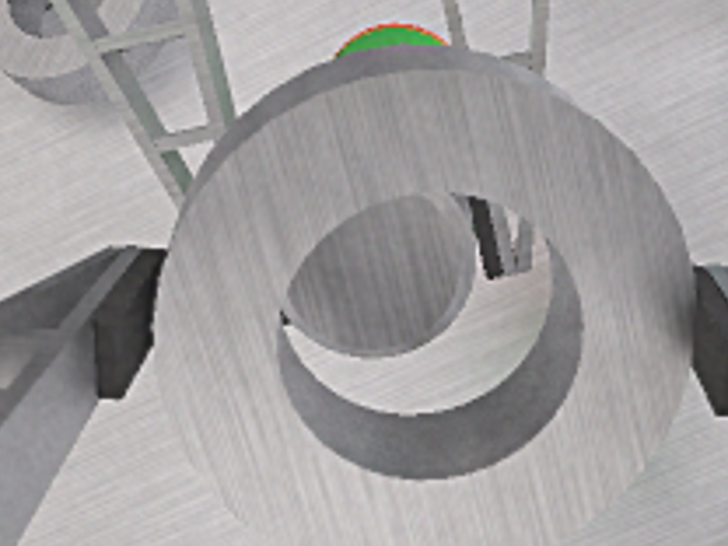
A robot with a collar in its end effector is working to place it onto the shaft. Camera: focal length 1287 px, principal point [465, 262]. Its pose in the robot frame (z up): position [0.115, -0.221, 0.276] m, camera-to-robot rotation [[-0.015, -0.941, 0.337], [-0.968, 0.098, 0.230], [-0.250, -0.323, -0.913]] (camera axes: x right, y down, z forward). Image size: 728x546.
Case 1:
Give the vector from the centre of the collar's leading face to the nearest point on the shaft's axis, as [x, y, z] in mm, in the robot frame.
[-1.5, 5.9, 0.4]
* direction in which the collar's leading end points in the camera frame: [-0.13, -0.31, 0.94]
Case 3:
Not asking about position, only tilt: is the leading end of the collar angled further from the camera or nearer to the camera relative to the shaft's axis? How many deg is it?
0.8° further
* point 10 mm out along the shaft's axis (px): [365, 293]
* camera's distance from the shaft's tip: 15.4 cm
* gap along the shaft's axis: 14 mm
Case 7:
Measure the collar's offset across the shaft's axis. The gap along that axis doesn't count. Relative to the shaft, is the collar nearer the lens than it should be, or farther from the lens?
Nearer
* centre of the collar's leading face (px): [416, 288]
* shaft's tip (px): [370, 265]
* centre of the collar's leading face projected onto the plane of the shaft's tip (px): [418, 250]
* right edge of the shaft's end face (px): [459, 275]
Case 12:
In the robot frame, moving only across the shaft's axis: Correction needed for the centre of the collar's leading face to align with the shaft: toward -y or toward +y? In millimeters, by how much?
6 mm +y
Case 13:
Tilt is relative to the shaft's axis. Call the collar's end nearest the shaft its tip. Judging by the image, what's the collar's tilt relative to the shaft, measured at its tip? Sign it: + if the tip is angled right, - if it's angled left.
-6.5°
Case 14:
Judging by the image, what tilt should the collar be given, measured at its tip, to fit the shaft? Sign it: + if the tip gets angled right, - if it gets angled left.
6.5°
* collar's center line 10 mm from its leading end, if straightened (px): [415, 320]
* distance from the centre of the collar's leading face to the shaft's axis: 6 mm
